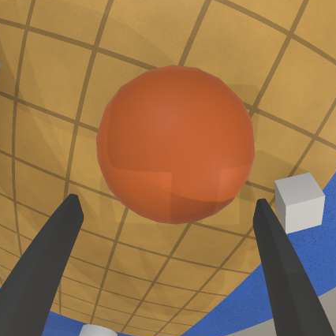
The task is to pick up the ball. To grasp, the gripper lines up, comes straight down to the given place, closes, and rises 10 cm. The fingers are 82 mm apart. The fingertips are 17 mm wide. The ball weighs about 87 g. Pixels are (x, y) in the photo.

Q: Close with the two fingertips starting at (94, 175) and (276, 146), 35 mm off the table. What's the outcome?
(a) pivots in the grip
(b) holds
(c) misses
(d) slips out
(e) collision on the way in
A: b
